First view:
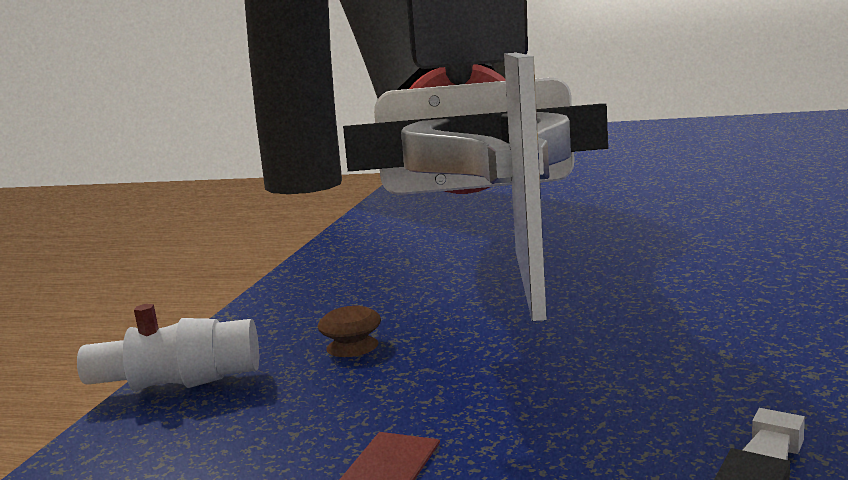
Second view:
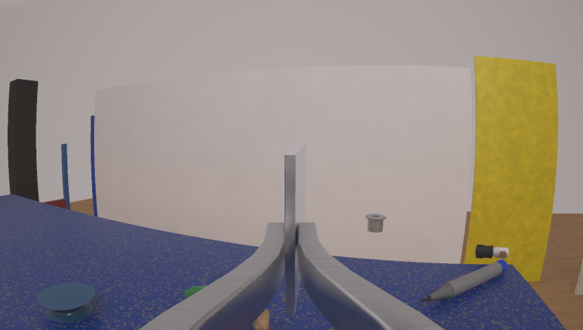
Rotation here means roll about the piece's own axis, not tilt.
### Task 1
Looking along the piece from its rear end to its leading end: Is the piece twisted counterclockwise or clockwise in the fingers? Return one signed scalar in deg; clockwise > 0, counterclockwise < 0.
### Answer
0
